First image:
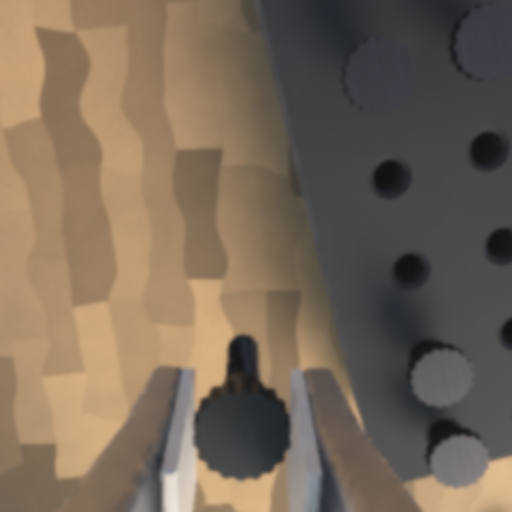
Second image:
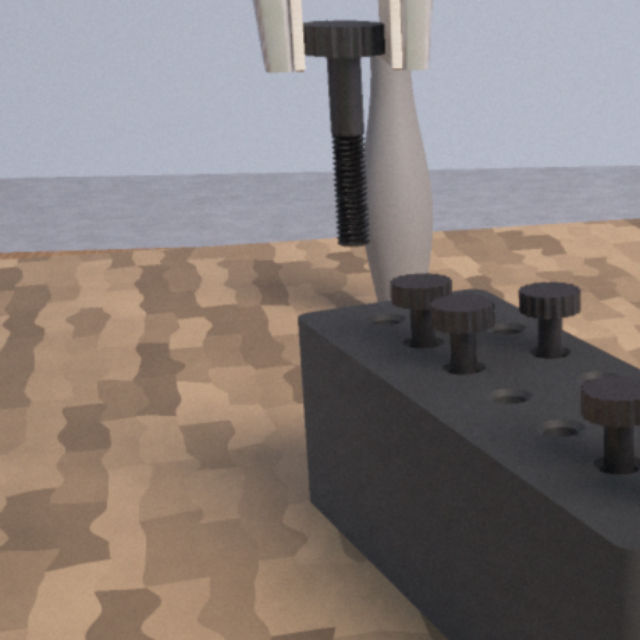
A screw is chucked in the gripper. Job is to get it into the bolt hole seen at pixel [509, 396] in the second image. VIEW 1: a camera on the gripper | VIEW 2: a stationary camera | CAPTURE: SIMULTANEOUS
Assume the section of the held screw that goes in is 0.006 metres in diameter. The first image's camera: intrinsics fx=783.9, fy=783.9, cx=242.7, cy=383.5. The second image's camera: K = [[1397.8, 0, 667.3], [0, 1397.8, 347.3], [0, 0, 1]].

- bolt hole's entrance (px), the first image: (390, 177)
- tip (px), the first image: (243, 348)
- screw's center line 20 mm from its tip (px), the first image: (242, 388)
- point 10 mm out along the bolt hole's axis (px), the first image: (398, 183)
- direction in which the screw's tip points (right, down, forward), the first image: [0.00, -0.37, 0.93]
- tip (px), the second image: (353, 243)
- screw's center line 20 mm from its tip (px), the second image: (347, 132)
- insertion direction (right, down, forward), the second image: [-0.02, 0.95, 0.30]
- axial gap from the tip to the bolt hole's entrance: 41.4 mm
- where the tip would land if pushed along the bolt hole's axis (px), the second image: (365, 457)
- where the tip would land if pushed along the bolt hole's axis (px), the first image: (243, 291)
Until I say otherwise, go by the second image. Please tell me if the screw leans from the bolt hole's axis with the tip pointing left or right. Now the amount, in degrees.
0 deg
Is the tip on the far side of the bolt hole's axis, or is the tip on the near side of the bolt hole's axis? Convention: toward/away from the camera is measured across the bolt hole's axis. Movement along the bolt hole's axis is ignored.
near side
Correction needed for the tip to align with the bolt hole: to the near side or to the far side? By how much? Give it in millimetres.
30.9 mm to the far side
